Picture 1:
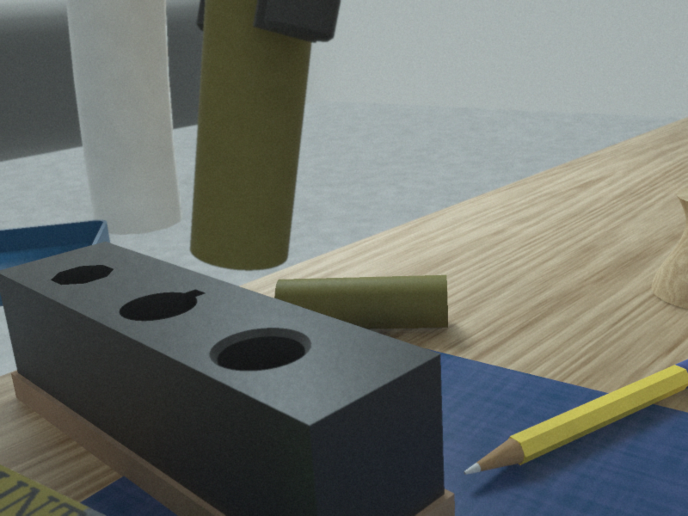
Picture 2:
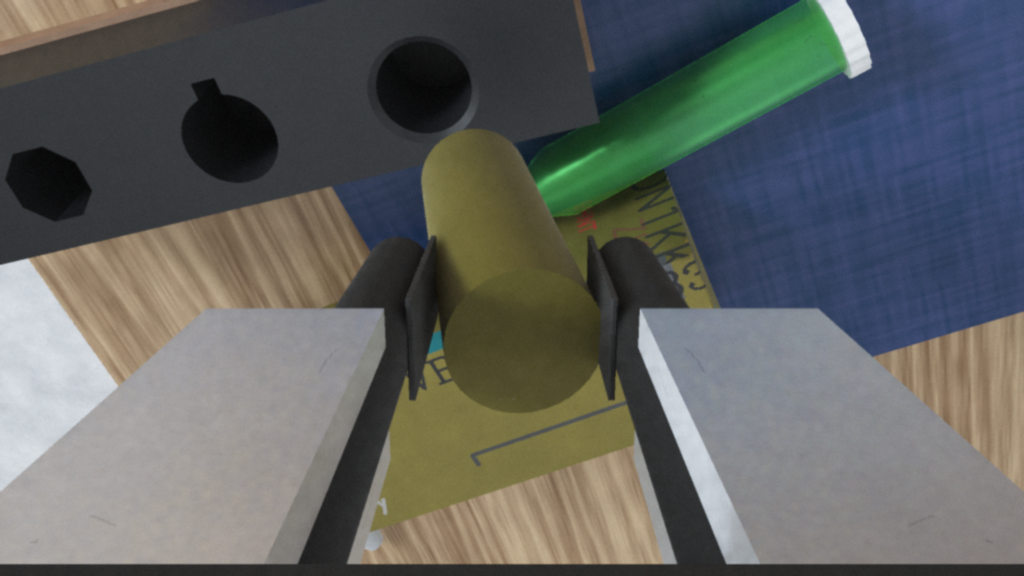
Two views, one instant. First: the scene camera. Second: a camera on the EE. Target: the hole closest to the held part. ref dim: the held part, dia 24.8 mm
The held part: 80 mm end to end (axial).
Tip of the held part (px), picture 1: (239, 251)
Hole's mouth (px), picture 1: (260, 348)
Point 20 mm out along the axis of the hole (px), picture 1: (253, 282)
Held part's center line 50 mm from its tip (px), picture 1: (257, 49)
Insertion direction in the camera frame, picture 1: [0.07, 0.95, 0.31]
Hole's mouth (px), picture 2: (423, 91)
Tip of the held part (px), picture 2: (474, 180)
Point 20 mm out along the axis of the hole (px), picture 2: (416, 121)
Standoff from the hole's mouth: 34.6 mm
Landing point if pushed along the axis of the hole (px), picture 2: (479, 122)
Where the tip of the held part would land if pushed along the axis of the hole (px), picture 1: (253, 374)
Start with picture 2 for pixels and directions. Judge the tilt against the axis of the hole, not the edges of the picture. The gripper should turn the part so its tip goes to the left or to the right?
So the tip goes to the right.
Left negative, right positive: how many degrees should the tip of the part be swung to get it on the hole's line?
6°
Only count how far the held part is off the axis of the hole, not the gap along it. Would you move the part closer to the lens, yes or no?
Yes
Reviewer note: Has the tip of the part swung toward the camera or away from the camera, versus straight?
The tip has swung 10° away from the camera.
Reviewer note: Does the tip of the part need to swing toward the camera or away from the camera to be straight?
The tip needs to swing 10° toward the camera.
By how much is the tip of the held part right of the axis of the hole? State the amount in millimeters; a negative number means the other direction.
15.8
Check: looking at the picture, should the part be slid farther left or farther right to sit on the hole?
Farther left
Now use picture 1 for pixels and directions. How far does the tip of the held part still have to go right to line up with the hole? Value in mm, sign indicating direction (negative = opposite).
2.8
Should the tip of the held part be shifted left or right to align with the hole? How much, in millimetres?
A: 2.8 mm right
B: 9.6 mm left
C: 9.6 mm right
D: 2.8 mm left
A
